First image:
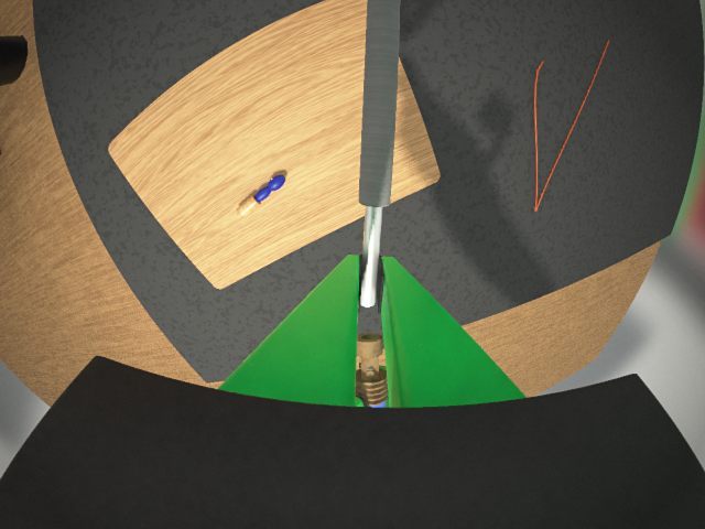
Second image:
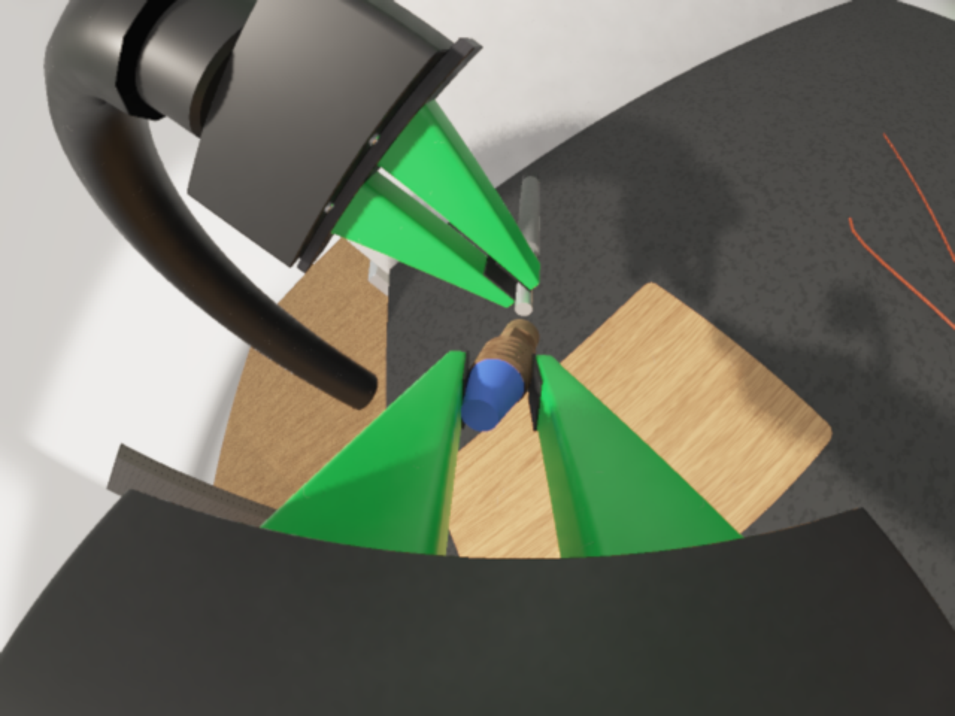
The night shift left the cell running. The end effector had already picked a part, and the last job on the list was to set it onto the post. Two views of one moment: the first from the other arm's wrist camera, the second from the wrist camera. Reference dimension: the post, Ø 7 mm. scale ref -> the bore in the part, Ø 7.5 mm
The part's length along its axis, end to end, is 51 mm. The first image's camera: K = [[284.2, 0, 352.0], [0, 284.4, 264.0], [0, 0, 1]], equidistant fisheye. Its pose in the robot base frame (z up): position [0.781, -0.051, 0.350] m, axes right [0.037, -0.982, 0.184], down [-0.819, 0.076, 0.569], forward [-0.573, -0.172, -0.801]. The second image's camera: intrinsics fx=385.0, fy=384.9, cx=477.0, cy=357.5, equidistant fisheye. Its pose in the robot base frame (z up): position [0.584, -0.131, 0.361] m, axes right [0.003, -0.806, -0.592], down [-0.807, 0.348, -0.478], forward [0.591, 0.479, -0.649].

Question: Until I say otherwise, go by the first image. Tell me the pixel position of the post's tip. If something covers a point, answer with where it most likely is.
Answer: (367, 302)
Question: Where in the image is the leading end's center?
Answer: (368, 337)
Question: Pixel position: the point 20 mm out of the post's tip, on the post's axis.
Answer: (364, 336)
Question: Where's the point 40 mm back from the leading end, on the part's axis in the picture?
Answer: (371, 405)
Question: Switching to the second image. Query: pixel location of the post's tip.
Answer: (523, 309)
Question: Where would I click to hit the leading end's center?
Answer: (521, 335)
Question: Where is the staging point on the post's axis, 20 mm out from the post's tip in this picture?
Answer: (521, 343)
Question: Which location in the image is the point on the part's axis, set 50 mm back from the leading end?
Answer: (480, 413)
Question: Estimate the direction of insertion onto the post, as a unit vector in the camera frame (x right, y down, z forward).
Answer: [0.13, -0.72, 0.68]
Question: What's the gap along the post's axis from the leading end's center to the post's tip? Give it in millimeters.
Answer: 18.8 mm
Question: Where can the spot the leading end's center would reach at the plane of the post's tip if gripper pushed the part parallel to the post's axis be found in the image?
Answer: (524, 304)
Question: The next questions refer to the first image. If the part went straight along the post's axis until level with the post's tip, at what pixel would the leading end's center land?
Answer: (371, 304)
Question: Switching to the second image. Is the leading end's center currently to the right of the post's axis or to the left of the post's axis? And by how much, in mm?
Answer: right, 0.1 mm
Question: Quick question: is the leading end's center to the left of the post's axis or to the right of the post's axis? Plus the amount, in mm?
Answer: right, 0.1 mm
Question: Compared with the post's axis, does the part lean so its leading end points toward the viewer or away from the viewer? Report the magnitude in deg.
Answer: away, 18 degrees
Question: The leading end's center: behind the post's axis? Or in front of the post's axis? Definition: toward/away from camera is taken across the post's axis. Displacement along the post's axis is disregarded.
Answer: in front
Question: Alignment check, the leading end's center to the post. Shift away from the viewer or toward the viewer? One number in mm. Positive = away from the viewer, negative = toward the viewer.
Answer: 2.7
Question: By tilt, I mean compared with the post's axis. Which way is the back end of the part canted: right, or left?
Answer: It's canted left.
